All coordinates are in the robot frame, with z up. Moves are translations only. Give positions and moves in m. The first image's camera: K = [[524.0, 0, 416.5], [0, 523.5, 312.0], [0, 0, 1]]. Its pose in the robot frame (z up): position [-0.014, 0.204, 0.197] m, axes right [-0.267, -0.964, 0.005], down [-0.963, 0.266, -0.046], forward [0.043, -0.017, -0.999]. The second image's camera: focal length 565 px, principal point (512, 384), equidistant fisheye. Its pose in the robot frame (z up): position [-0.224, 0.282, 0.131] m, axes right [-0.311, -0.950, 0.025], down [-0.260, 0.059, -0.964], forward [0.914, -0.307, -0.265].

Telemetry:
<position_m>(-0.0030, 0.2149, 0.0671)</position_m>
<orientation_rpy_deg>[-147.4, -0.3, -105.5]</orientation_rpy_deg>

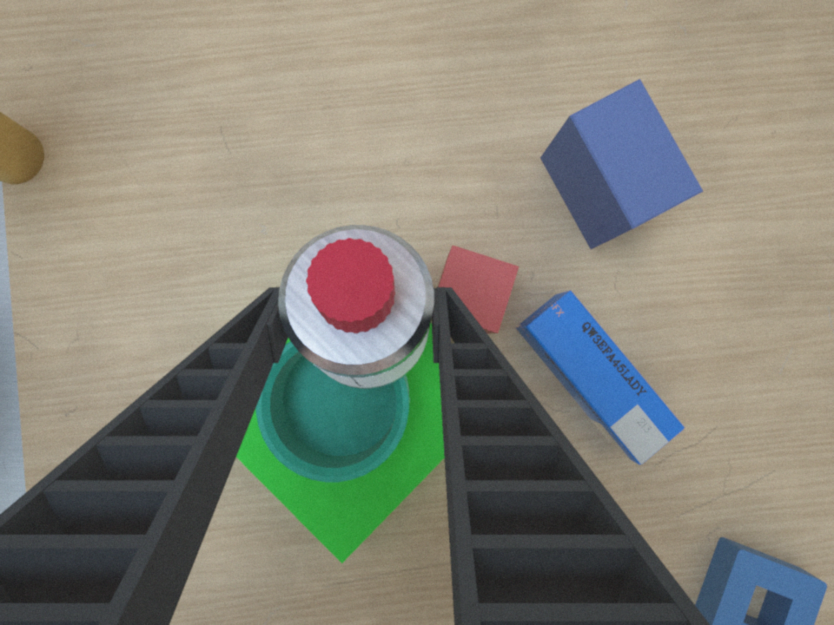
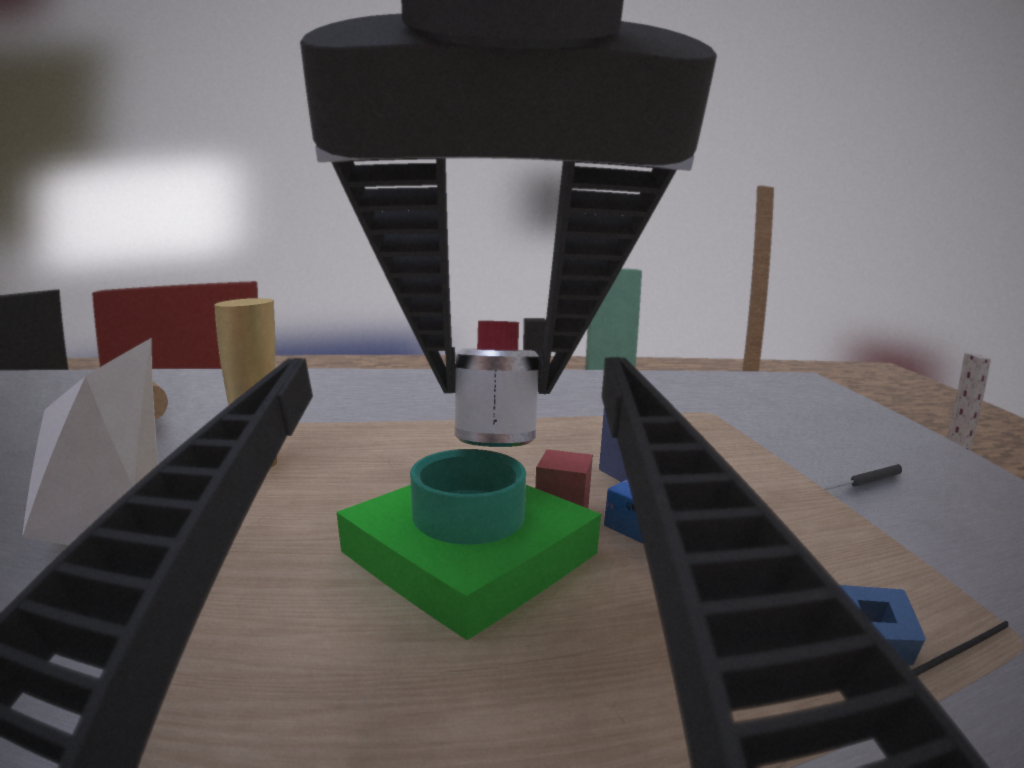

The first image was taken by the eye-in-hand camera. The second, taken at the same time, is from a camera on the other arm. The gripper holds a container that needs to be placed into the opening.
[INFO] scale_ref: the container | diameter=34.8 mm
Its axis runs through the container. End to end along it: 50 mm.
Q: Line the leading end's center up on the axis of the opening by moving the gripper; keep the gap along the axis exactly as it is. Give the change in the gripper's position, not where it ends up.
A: (-0.0187, 0.0165, 0.0000)

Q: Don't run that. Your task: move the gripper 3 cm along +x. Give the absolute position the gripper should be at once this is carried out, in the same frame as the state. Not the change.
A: (0.0270, 0.2149, 0.0671)
